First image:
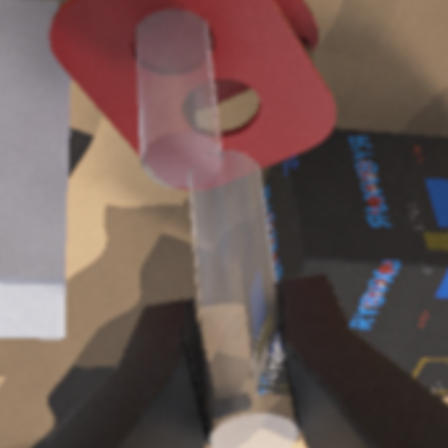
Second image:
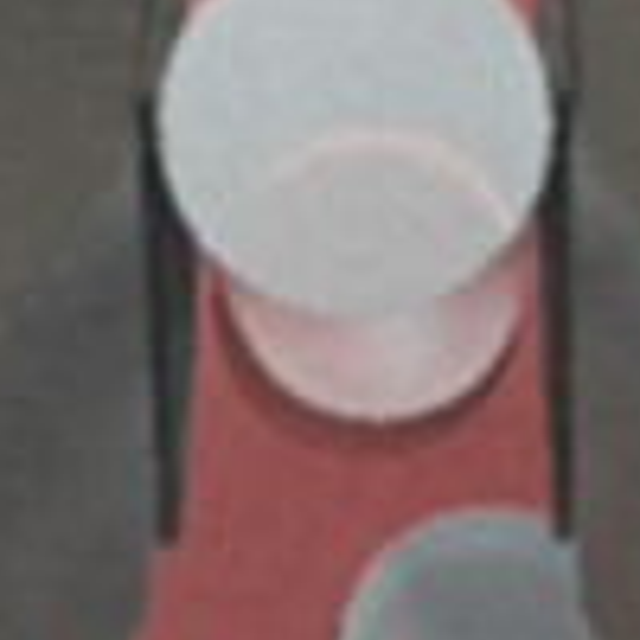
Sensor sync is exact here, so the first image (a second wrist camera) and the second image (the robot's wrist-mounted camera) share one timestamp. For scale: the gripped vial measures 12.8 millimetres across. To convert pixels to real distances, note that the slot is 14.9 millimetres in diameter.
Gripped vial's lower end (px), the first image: (224,173)
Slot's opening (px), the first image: (221,108)
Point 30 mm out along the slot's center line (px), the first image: (235,228)
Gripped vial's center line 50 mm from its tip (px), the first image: (251,418)
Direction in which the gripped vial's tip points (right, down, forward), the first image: [-0.09, -0.74, 0.67]
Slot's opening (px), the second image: (366,302)
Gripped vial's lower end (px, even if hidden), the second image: (377,273)
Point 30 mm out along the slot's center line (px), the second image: (354,237)
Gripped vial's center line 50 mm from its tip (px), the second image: (356,131)
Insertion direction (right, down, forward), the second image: [0.02, 0.25, 0.97]
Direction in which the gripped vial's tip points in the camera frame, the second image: [0.02, 0.25, 0.97]
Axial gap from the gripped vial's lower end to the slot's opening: 17 mm
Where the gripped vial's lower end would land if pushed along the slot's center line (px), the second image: (382,307)
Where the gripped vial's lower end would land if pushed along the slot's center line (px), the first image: (216,108)
